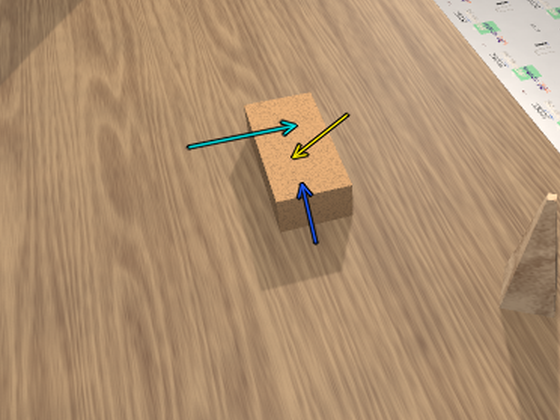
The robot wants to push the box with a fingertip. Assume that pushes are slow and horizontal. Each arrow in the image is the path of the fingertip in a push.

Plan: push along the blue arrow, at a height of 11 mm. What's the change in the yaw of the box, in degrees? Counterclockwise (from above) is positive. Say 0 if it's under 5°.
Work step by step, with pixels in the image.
The push goes from [315, 242] to [302, 184].
In the image, it goes mostly up.
The center of mass is at [296, 158].
The push's line passes through the center of mass.
Pushing up, through the center of mass, slides it with almost no turn.
Answer: 0
